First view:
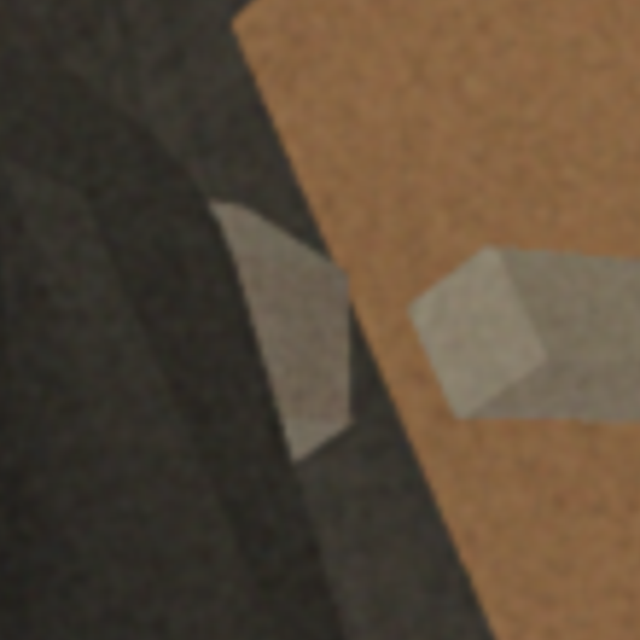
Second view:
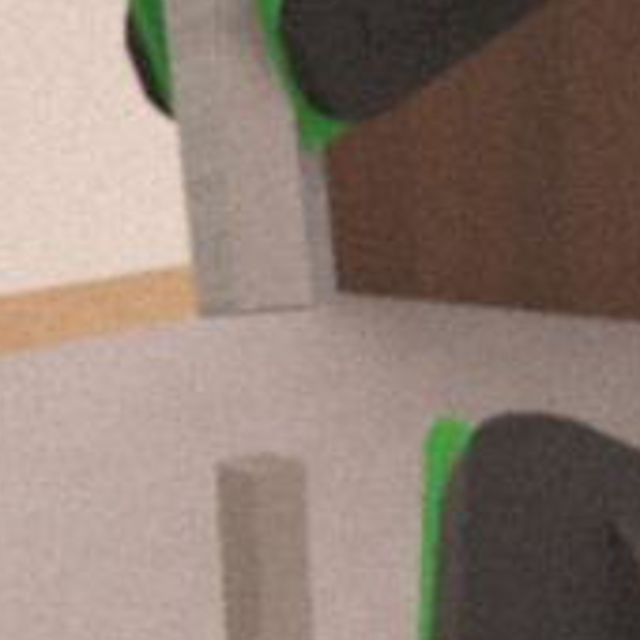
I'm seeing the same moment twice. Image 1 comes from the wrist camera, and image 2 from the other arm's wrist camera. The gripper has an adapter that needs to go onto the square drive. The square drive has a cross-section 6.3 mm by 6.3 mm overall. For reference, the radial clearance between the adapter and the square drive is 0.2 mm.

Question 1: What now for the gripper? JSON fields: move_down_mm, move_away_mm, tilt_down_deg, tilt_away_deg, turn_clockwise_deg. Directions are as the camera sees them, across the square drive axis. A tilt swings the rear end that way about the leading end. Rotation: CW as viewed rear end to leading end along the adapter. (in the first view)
{"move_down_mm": -1.3, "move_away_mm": -0.9, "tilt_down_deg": 3, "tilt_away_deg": 10, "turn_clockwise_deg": 3}
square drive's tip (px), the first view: (474, 332)
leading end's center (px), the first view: (247, 349)
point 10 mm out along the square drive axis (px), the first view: (330, 324)
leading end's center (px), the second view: (268, 312)
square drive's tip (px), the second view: (260, 462)
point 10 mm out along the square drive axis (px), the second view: (255, 357)
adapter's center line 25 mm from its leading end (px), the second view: (238, 32)
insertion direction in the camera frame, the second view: [0.01, 0.97, 0.26]
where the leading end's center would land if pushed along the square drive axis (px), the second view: (275, 464)
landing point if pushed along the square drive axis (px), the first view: (460, 358)
